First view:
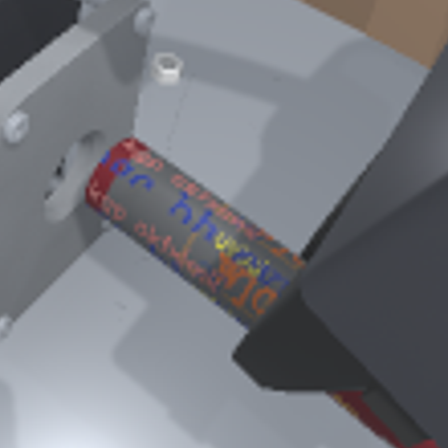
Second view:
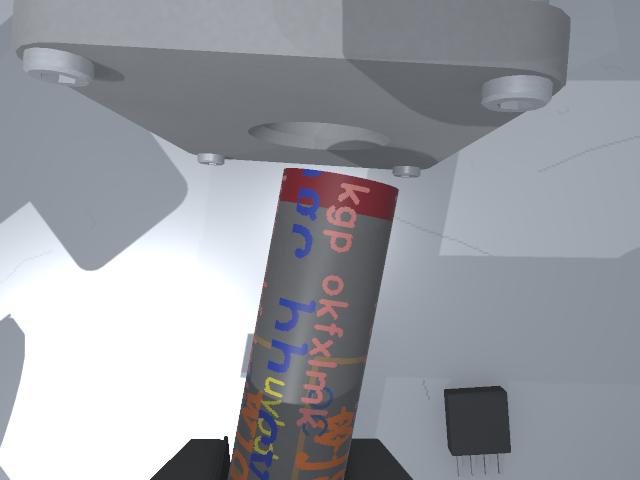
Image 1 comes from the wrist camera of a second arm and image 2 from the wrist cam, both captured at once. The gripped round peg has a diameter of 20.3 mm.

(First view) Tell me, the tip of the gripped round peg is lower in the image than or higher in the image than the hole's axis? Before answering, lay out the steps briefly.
Tip at (113, 172), hole at (75, 176)
Gap along the axis ≈ 7.7 mm
Pushed straight in, it lands at (87, 157)
Its miss has a component of 22.3 px toward the top of the picture
Scale that way ≈ 4.08 px/mm
Offset = 22.3 / 4.08 = 5.5 mm
Answer: Higher
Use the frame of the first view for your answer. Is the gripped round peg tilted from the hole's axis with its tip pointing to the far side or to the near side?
Far side
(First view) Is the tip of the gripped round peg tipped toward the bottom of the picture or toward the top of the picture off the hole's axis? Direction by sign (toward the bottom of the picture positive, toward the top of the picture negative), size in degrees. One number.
-5
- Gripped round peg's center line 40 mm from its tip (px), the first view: (242, 269)
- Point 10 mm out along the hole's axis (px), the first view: (108, 196)
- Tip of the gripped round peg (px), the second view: (340, 180)
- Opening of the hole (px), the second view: (318, 137)
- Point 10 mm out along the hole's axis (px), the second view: (315, 193)
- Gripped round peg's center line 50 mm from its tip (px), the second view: (289, 456)
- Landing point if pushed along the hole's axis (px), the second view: (344, 136)
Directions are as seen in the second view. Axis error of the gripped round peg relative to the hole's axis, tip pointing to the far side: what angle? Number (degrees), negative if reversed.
-1
